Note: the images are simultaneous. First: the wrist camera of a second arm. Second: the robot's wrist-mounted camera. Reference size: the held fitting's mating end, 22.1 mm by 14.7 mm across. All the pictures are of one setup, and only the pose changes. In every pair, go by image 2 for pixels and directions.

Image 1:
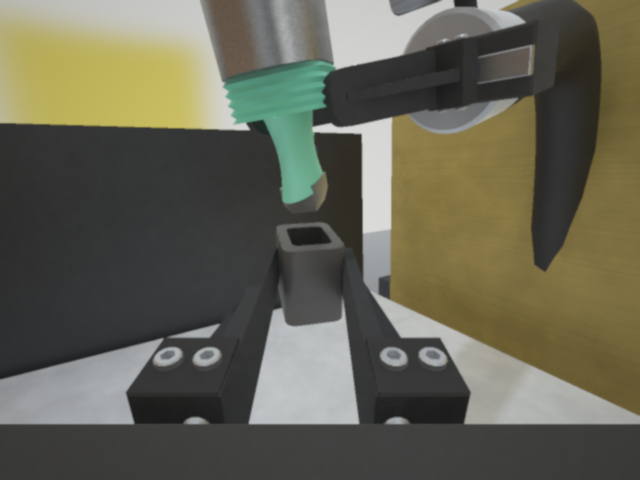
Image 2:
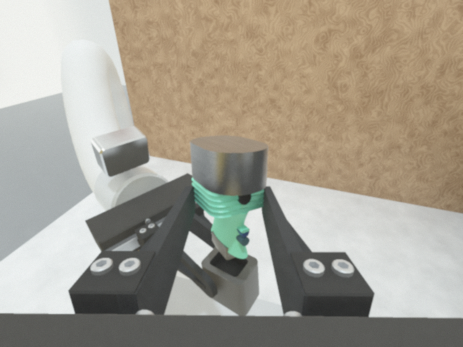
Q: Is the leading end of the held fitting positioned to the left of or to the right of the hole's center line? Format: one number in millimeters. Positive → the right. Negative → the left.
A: 0.7
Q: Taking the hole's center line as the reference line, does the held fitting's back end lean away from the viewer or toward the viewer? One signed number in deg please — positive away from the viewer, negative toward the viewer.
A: 9
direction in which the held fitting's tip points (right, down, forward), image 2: [0.01, 0.95, 0.32]

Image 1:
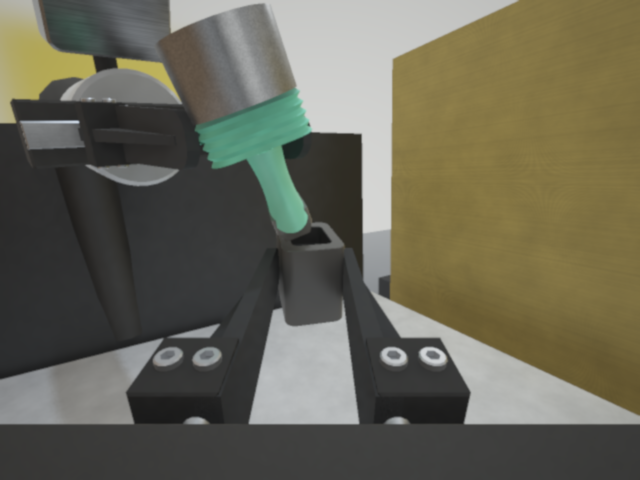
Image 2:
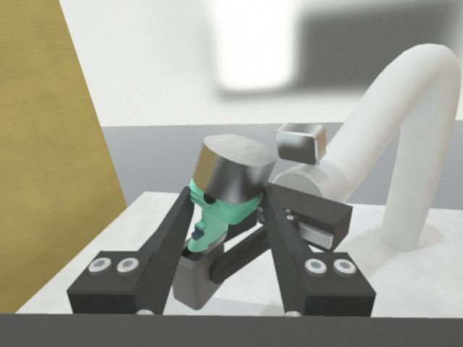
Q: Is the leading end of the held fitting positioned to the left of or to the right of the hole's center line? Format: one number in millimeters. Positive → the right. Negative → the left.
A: 5.9
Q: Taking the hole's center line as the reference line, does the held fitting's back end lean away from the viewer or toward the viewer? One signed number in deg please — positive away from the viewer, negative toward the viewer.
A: -9
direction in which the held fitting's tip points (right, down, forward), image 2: [-0.32, 0.86, 0.40]

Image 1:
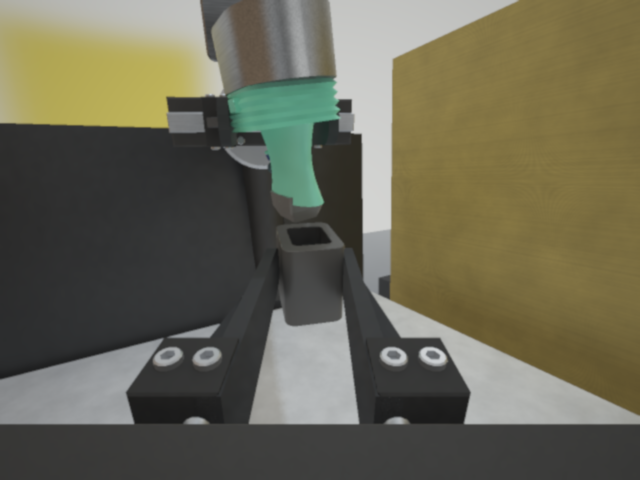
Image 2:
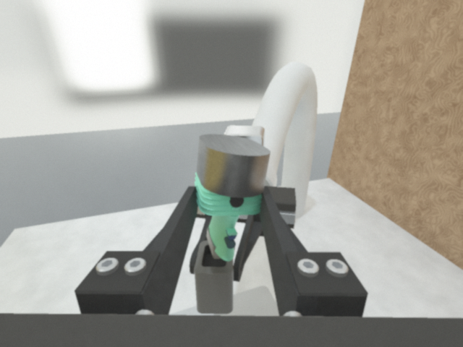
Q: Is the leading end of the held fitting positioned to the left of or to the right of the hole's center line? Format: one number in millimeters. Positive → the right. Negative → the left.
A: 2.9
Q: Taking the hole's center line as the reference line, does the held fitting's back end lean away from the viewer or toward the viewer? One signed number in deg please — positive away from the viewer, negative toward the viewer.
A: -1
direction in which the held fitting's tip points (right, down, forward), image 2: [-0.12, 0.94, 0.32]

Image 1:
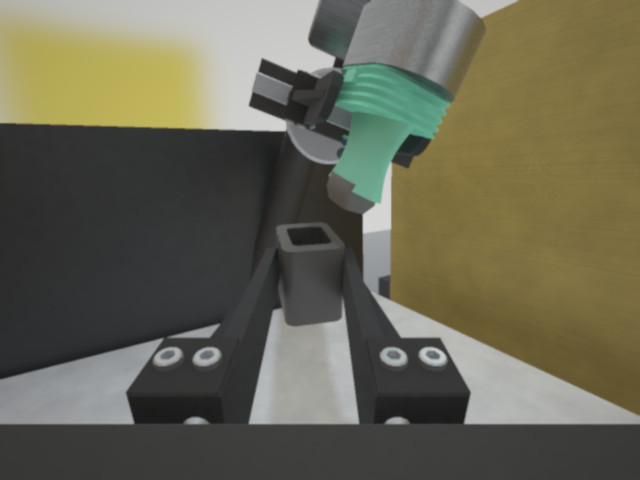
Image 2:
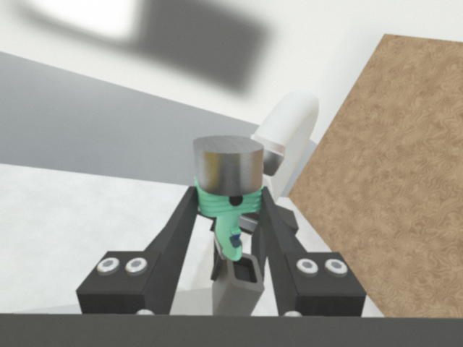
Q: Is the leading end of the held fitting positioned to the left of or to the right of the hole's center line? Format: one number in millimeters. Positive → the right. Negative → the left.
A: -15.3
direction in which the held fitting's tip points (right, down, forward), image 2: [0.01, 0.95, 0.32]

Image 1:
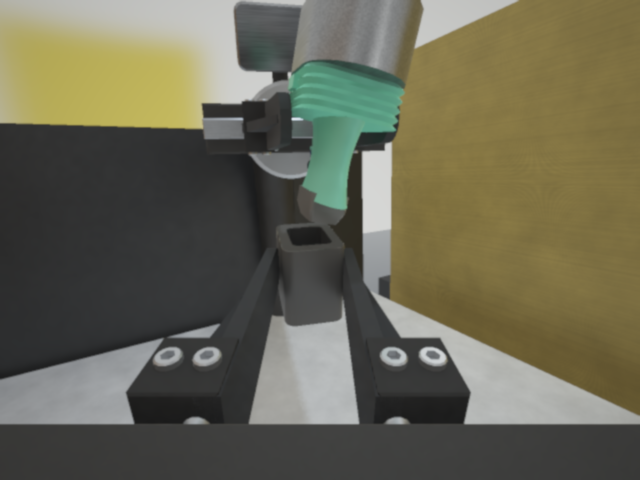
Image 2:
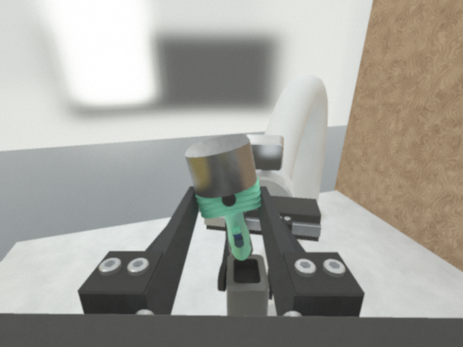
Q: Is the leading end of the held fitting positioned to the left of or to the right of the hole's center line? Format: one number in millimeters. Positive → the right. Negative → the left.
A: -3.0
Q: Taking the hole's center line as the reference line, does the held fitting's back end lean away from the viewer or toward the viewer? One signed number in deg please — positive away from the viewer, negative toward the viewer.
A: -4
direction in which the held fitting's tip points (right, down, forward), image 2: [0.21, 0.93, 0.31]
